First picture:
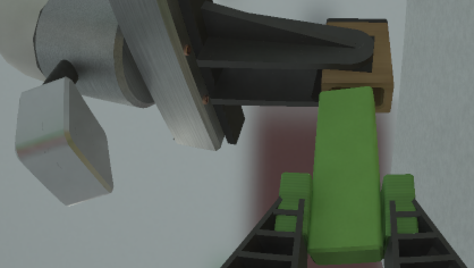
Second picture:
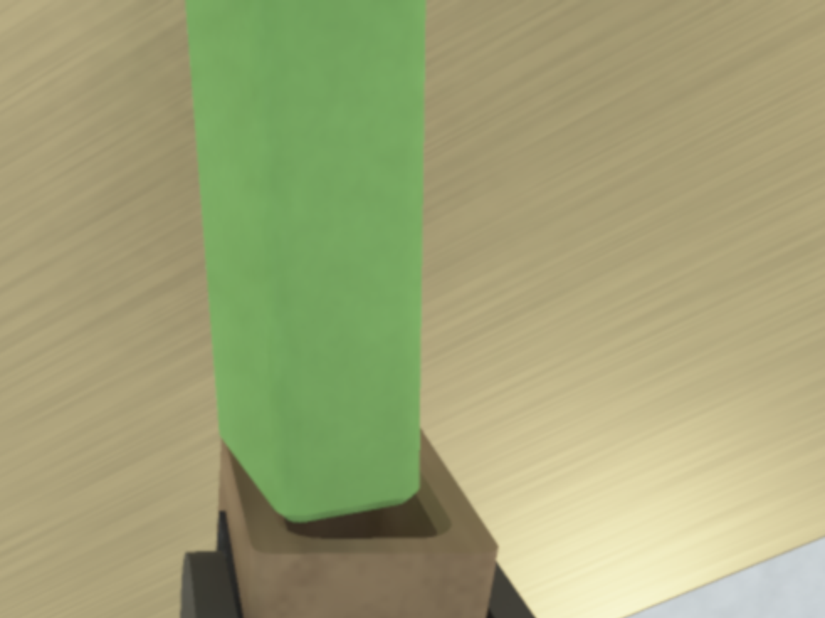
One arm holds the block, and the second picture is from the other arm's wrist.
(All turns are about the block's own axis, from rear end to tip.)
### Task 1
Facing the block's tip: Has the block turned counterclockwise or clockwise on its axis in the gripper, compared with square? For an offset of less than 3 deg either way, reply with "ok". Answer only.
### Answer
Clockwise

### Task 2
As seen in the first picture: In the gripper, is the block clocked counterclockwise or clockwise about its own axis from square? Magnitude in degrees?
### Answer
Counterclockwise, 9 deg

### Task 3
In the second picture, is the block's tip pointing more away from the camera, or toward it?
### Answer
Away

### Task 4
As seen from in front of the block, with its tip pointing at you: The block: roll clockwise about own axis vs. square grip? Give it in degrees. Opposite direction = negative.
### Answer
+9

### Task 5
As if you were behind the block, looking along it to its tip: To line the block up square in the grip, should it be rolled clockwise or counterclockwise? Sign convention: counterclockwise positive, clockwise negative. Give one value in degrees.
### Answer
-9
